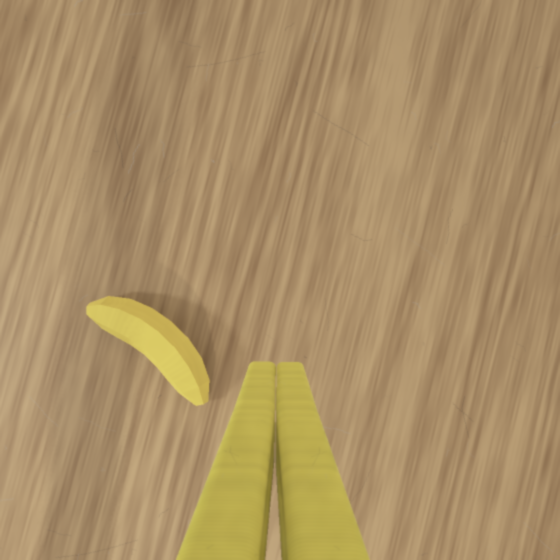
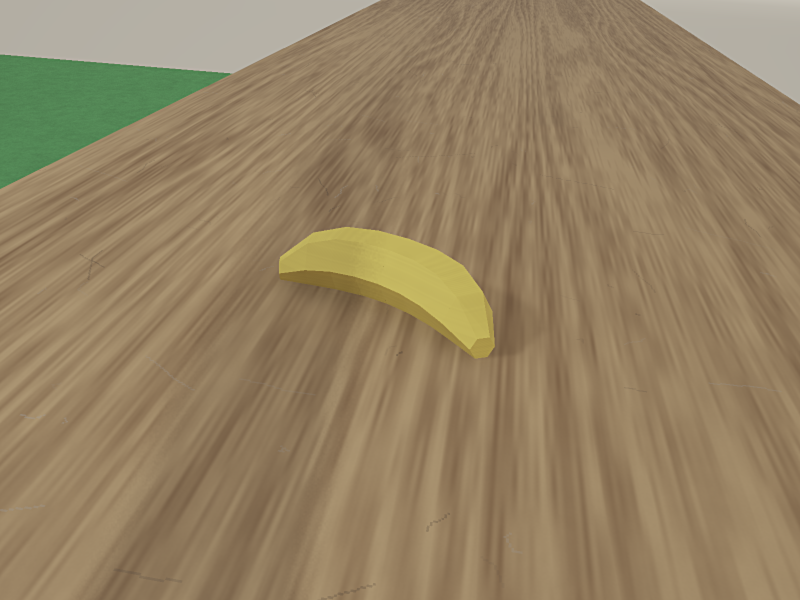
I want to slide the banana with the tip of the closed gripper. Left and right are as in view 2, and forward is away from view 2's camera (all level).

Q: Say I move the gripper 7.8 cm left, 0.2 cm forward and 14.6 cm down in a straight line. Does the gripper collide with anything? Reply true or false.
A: true
